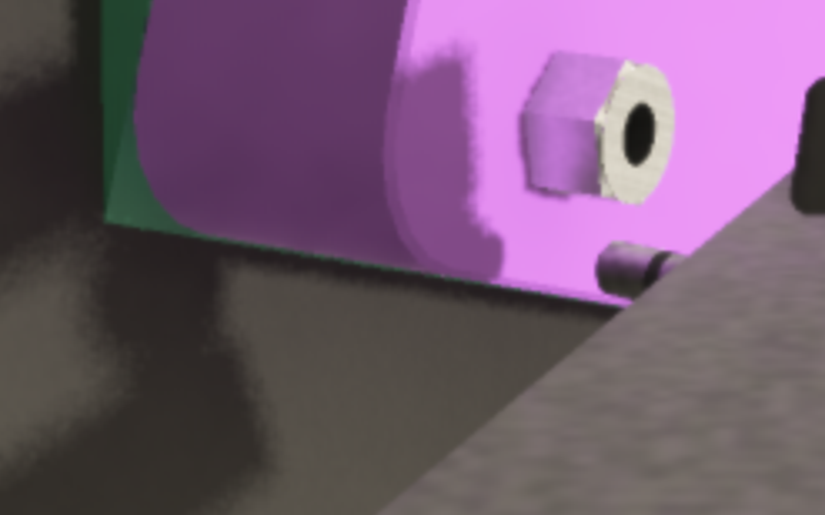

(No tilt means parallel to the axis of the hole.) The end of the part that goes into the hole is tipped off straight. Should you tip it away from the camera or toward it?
toward
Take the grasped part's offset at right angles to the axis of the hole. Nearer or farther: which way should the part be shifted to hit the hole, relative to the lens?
Farther
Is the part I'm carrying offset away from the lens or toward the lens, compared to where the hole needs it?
It's offset toward the lens.
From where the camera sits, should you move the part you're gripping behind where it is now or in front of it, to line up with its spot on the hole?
Behind
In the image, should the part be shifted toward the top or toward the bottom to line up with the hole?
Toward the top
